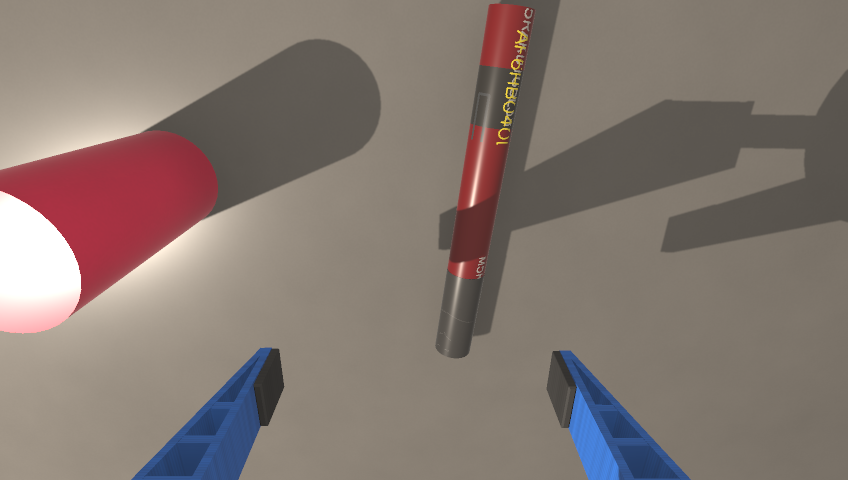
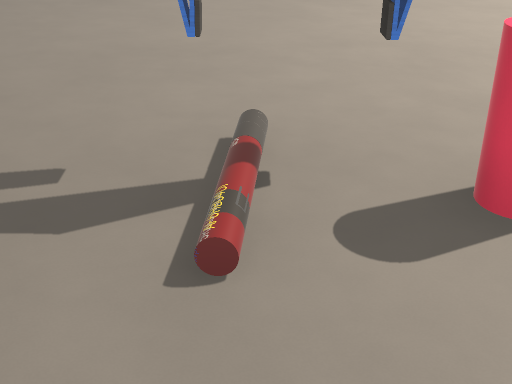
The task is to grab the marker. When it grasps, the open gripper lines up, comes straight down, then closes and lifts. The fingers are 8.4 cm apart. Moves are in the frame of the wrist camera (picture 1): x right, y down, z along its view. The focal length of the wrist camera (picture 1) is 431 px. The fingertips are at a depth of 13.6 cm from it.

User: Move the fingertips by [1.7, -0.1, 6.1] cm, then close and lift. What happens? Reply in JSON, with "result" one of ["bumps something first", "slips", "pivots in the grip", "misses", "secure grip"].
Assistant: {"result": "secure grip"}

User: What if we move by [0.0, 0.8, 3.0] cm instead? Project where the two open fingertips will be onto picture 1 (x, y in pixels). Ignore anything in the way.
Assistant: [308, 364] and [526, 365]

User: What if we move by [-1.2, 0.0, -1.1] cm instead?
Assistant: [227, 379] and [518, 381]

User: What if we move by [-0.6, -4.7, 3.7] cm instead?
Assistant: [296, 222] and [506, 225]
